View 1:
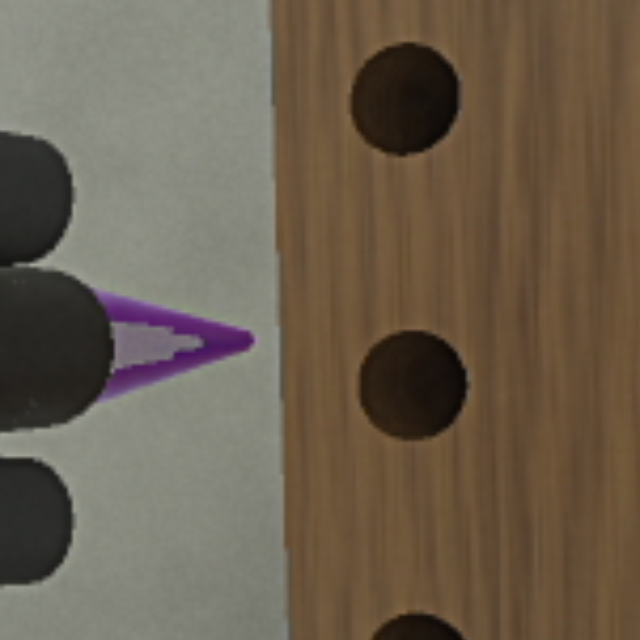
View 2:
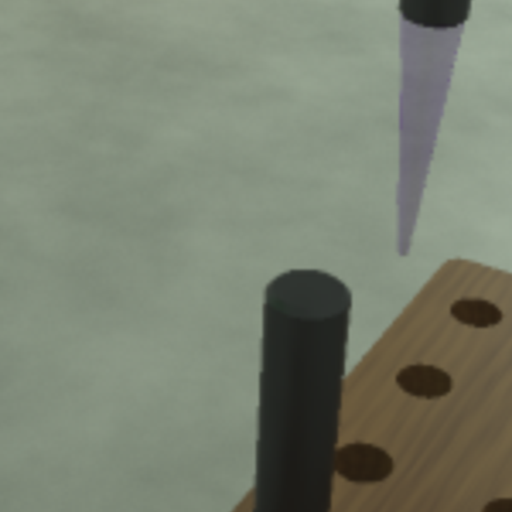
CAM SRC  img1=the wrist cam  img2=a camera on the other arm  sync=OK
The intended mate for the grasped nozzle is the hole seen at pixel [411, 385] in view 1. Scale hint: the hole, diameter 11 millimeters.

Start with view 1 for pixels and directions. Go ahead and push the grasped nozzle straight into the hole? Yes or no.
No. Shift the grasped nozzle 5.5 mm toward the bottom of the picture and 9.3 mm toward the viewer. Then push it straight in.

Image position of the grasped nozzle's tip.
(242, 340)

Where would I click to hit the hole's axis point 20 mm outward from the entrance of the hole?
(354, 392)

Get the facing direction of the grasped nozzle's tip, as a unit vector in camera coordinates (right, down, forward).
[0.46, -0.07, 0.88]

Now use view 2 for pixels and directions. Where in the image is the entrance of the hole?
(424, 381)

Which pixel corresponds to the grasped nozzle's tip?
(402, 253)

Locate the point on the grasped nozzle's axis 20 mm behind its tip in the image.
(415, 154)

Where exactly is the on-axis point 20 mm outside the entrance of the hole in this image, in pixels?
(438, 292)

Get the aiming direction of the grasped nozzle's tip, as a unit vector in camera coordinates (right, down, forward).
[-0.07, 0.79, 0.61]

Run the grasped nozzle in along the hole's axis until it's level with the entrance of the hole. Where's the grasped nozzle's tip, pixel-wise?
(389, 352)

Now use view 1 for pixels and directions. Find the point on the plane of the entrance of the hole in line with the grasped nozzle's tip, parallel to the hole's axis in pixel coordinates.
(315, 337)
